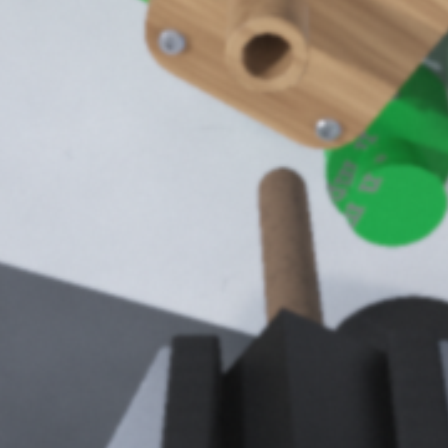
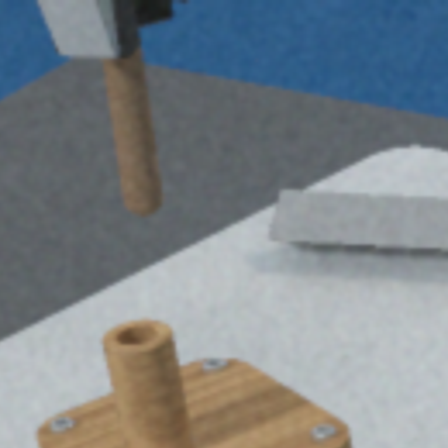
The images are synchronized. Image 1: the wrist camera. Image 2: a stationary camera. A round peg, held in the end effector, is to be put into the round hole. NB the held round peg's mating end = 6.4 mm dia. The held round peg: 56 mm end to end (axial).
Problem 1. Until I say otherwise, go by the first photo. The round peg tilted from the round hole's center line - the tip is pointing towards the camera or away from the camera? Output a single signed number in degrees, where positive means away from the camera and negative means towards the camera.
-1
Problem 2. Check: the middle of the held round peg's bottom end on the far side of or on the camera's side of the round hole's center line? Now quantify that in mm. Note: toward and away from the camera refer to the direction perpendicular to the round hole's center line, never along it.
far side, 4.9 mm
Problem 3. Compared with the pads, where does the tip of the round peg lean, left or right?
left
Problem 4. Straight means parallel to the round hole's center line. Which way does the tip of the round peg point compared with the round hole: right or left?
Left
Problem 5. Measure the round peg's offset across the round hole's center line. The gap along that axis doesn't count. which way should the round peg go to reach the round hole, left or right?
left
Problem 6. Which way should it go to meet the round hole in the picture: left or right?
Left
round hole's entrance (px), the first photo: (267, 57)
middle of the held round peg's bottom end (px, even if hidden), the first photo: (280, 177)
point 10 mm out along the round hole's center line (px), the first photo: (266, 96)
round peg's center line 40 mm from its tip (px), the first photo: (304, 415)
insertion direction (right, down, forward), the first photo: [0.04, -0.71, 0.70]
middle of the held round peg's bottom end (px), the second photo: (145, 214)
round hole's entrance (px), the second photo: (137, 334)
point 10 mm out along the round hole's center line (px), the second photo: (126, 280)
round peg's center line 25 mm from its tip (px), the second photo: (124, 67)
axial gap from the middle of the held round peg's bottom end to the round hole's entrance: 21.4 mm
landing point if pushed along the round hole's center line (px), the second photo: (168, 331)
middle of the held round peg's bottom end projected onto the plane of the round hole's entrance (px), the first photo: (280, 88)
